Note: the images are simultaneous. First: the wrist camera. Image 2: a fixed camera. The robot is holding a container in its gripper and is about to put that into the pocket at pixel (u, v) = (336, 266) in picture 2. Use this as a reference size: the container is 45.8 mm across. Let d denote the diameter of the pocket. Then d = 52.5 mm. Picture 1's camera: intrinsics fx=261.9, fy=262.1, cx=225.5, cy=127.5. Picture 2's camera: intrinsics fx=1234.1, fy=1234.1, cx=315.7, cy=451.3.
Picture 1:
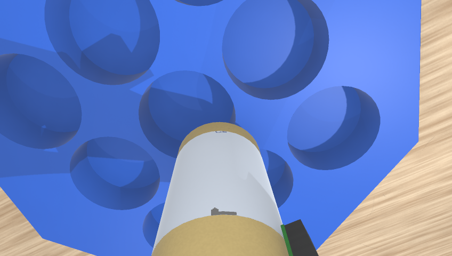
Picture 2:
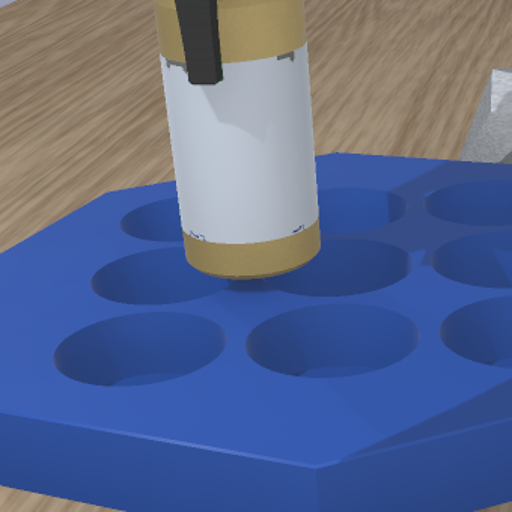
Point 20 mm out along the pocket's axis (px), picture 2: [332, 209]
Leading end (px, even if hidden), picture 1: [219, 158]
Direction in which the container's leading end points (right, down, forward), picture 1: [-0.04, -0.41, 0.91]
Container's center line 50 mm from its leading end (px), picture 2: [239, 107]
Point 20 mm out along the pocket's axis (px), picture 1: [183, 134]
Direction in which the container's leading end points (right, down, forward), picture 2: [0.07, 0.86, 0.51]
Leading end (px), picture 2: [253, 255]
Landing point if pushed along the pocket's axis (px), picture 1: [219, 153]
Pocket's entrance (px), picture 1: [187, 118]
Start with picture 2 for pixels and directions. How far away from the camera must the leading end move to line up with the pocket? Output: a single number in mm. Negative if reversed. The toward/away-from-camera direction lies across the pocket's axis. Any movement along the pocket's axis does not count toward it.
-3
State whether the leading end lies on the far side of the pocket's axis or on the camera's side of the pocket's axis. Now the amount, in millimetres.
Far side, 3 mm
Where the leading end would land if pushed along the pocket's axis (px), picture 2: [255, 269]
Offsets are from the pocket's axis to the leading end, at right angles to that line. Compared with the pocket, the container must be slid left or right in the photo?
Right
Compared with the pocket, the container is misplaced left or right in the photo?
Left
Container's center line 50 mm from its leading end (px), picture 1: [220, 224]
